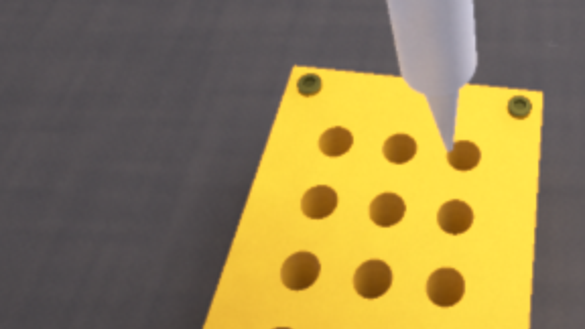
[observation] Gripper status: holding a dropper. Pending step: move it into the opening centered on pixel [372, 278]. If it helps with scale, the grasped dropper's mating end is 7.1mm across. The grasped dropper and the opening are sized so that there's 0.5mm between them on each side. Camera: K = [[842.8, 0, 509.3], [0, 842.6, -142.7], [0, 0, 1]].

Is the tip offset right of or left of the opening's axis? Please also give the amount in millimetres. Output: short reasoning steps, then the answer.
Tip at (449, 147), opening at (372, 278)
Gap along the axis ≈ 44.0 mm
Pushed straight in, it lands at (445, 266)
Its miss has a component of 73.1 px right
Scale that way ≈ 4.89 px/mm
Offset = 73.1 / 4.89 = 14.9 mm
Answer: 14.9 mm right
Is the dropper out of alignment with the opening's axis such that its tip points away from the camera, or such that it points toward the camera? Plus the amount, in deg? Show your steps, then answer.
Tip at (449, 147)
30 mm back along its center line: (437, 58)
If it were straight, that would be at (452, 36)
The difference has a component of 19.9 px toward the camera
At about 5.29 px/mm, that's 19.9 / 5.29 = 3.8 mm
Its rear end leans asin(3.8 / 30) = 7° that way, so its tip points away from the camera
Answer: 7° away
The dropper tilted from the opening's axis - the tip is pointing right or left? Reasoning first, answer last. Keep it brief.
Tip at (449, 147)
30 mm back along its center line: (437, 58)
If it were straight, that would be at (452, 36)
The difference has a component of 16.0 px left
At about 6.61 px/mm, that's 16.0 / 6.61 = 2.4 mm
Its rear end leans asin(2.4 / 30) = 5° that way, so its tip points right
Answer: Right
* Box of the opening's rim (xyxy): [352, 258, 392, 299]
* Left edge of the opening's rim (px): (352, 280)
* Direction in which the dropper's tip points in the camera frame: [0.00, 0.69, 0.72]
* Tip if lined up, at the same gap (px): (362, 159)
